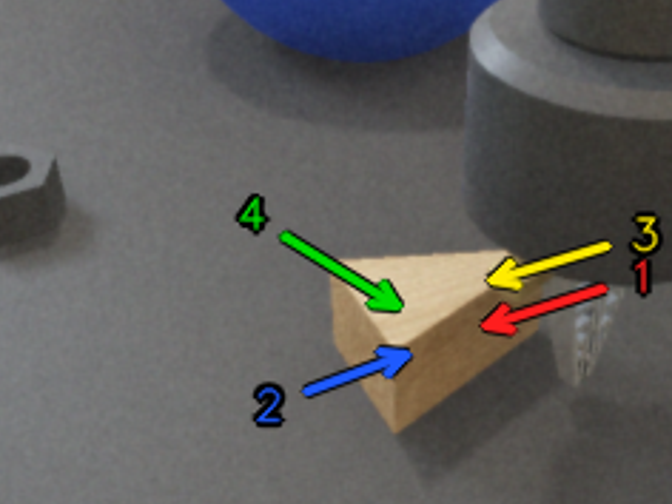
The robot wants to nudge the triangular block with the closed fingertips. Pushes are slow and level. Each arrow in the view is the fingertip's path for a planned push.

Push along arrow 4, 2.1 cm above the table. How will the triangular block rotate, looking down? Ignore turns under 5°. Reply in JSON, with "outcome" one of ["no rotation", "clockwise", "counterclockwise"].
{"outcome": "counterclockwise"}
